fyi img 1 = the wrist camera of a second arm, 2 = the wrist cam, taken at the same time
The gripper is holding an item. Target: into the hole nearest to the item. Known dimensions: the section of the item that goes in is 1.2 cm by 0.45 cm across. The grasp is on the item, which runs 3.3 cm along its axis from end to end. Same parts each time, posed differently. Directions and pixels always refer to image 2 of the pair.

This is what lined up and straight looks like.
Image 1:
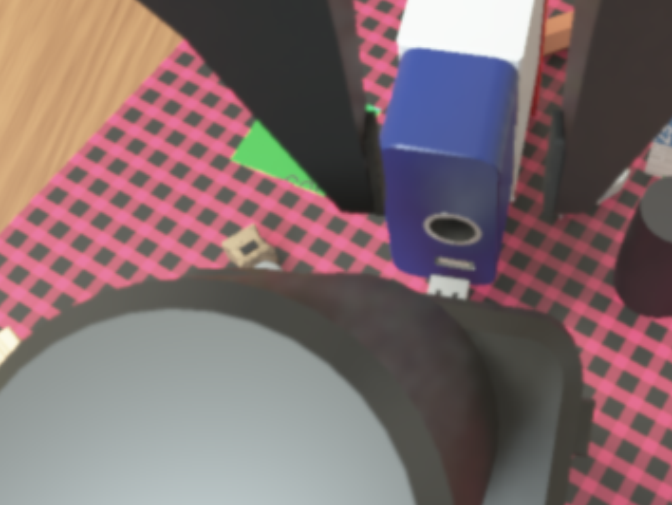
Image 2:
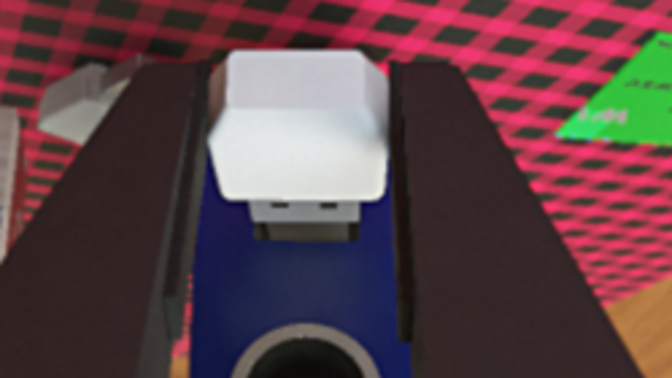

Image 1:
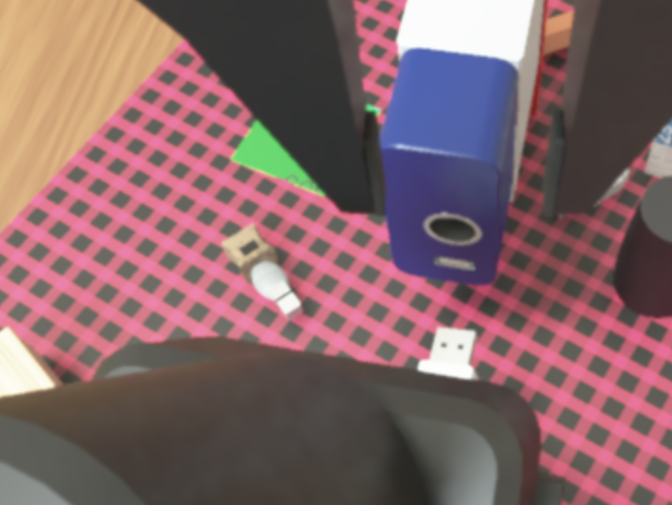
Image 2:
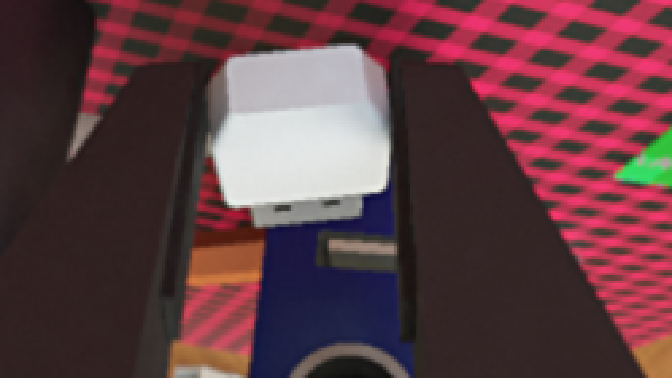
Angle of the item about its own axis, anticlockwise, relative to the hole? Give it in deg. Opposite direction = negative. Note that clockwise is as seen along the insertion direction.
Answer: 12
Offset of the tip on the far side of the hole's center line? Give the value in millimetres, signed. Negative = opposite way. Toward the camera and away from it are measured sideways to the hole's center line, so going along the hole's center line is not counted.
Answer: -1
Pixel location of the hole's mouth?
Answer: [364, 252]
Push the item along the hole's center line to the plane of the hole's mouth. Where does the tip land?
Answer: [319, 264]

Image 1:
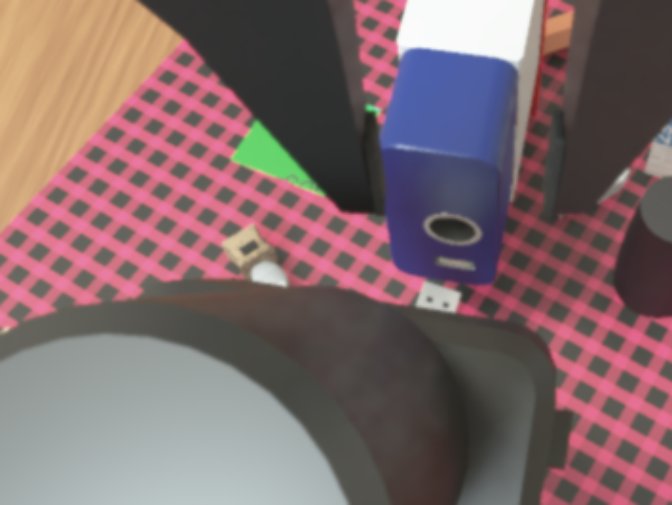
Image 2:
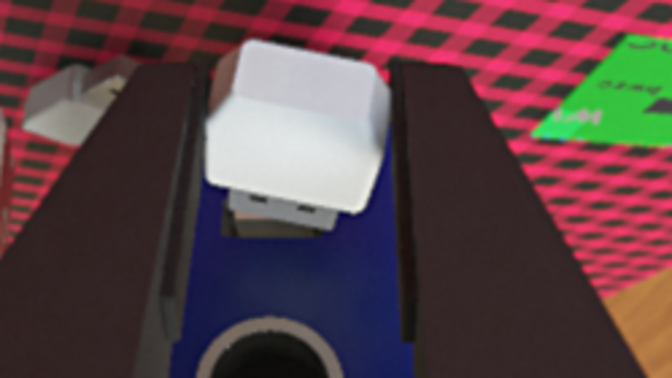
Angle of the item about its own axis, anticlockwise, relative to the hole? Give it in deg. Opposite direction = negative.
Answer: -10
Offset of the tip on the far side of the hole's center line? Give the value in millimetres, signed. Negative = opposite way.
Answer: -2
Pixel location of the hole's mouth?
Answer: [272, 218]
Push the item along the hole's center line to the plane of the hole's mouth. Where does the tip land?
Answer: [287, 230]

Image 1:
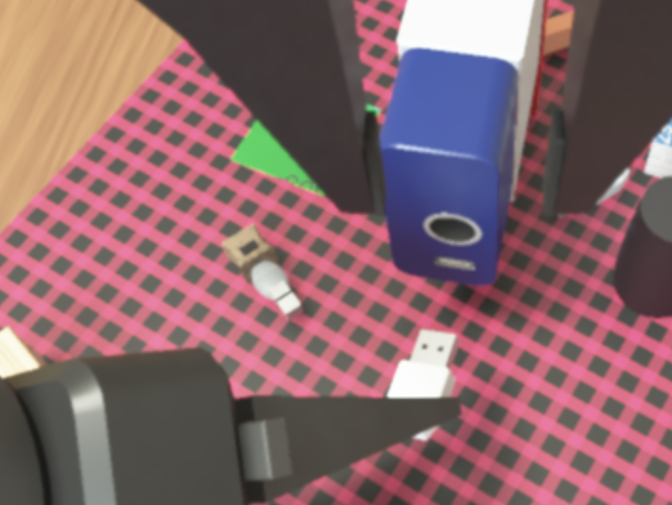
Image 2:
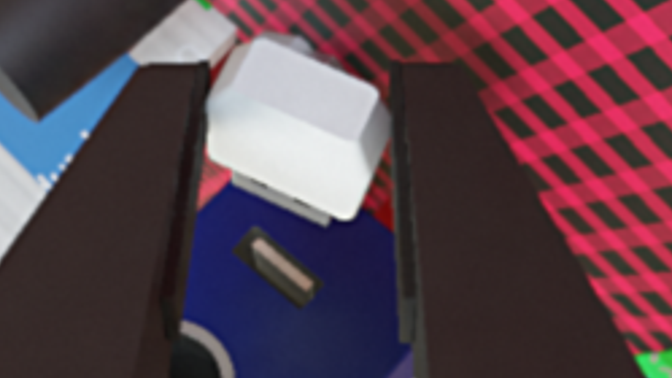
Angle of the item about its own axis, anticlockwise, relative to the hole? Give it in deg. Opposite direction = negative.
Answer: 17
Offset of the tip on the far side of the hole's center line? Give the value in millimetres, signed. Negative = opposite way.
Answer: 2
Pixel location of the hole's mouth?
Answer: [277, 267]
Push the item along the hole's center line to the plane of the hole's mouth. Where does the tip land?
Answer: [294, 248]

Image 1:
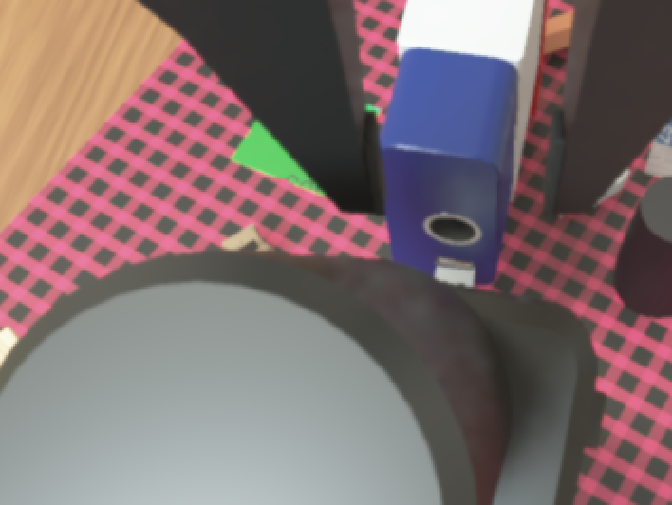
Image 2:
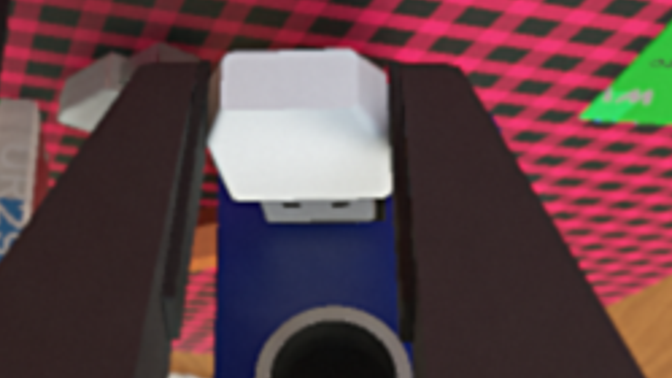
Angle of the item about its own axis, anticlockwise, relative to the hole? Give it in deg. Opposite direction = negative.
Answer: -1
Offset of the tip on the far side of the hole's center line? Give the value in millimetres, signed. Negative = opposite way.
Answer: -1
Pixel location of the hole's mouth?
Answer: [332, 202]
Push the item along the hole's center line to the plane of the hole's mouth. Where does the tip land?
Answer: [321, 212]

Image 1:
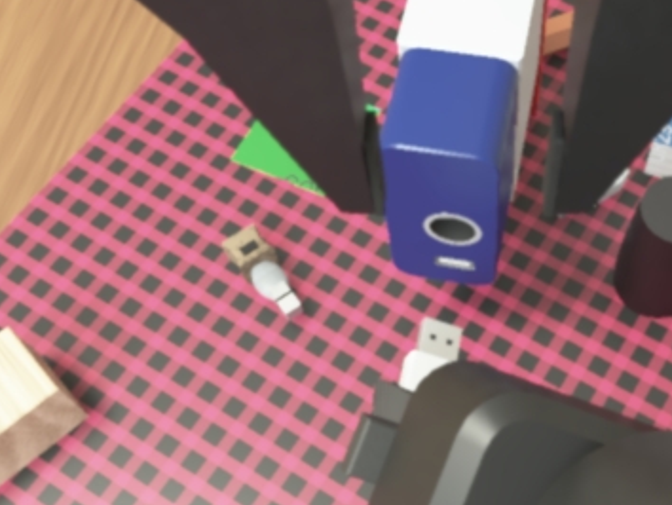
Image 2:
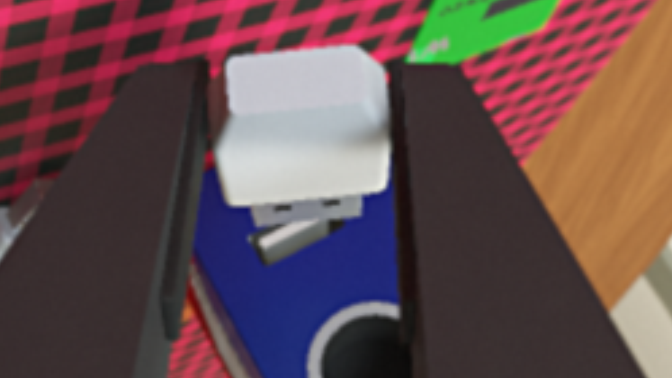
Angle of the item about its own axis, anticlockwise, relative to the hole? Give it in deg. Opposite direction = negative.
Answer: -23
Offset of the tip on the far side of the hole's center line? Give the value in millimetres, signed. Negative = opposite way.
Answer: -5
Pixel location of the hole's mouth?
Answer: [296, 231]
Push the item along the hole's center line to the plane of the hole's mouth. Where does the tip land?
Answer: [309, 265]
